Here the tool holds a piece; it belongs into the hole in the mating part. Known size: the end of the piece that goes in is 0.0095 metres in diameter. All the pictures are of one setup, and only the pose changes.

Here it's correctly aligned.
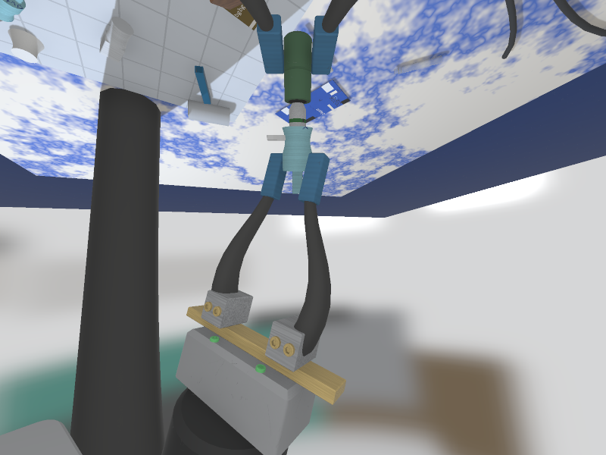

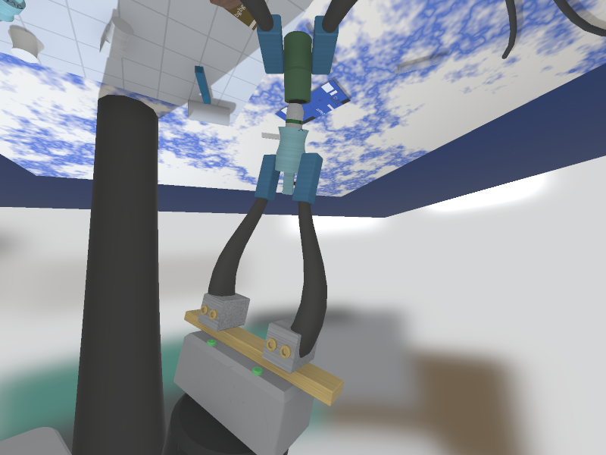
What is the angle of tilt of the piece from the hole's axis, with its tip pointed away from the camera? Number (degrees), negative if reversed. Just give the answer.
-2
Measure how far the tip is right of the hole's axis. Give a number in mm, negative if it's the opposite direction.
-1.0
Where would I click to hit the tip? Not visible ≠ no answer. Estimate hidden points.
[295, 104]
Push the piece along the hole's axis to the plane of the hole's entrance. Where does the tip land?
[295, 101]

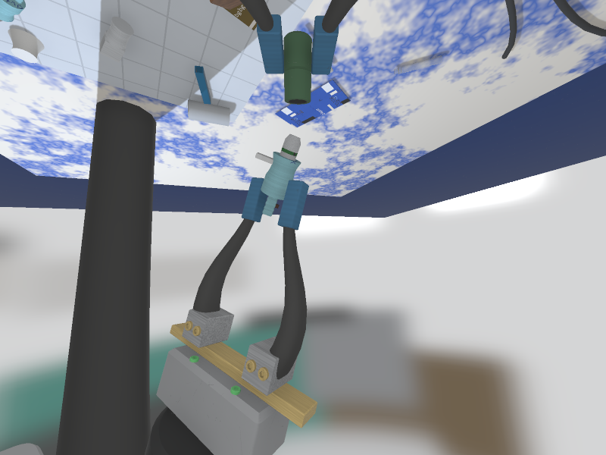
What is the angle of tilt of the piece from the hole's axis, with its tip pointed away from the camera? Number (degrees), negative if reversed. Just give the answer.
-7
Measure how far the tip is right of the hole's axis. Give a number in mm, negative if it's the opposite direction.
-1.5
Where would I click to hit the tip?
[295, 136]
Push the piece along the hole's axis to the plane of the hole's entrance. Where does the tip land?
[295, 101]

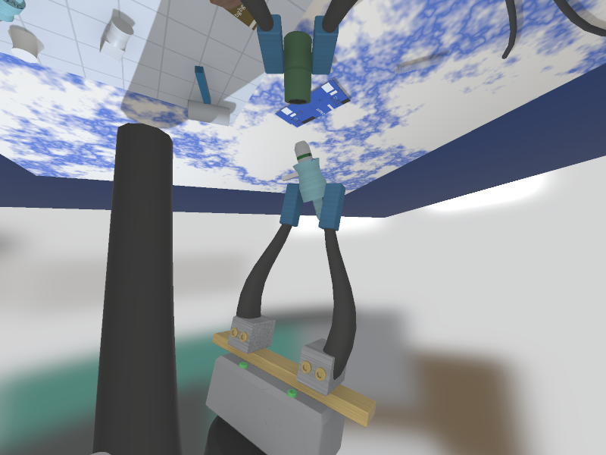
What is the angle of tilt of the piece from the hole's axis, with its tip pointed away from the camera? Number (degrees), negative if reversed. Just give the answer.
+10
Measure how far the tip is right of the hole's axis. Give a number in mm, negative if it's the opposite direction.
+1.5
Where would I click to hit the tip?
[300, 142]
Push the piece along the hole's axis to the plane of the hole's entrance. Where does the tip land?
[300, 105]
